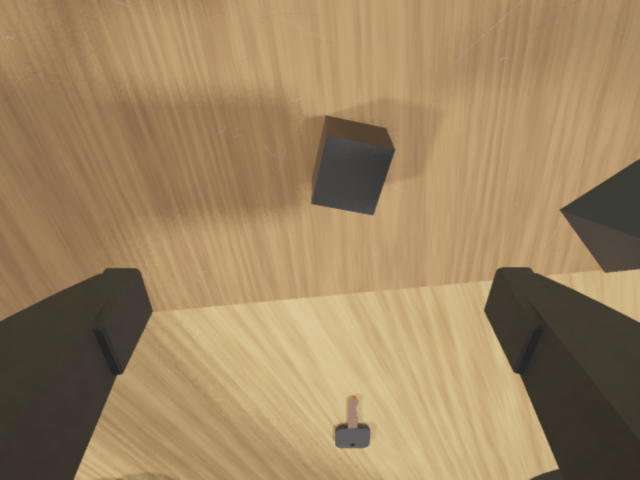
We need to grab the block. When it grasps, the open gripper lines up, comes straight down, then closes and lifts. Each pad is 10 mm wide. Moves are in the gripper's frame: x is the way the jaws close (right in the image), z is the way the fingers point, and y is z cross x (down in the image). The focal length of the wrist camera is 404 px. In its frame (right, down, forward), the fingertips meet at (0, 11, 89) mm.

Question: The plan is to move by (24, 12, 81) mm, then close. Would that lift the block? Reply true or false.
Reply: true

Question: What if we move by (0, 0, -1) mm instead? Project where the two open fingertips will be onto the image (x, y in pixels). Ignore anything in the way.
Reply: (145, 294) and (490, 293)

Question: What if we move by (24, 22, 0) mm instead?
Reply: (265, 357) and (564, 356)

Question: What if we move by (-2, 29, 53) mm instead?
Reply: (209, 254) and (413, 254)

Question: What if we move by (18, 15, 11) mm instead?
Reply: (244, 306) and (528, 306)

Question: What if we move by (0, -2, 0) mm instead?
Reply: (145, 283) and (490, 283)

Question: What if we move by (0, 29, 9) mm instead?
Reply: (183, 346) and (453, 345)

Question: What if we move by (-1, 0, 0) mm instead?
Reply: (144, 290) and (485, 289)
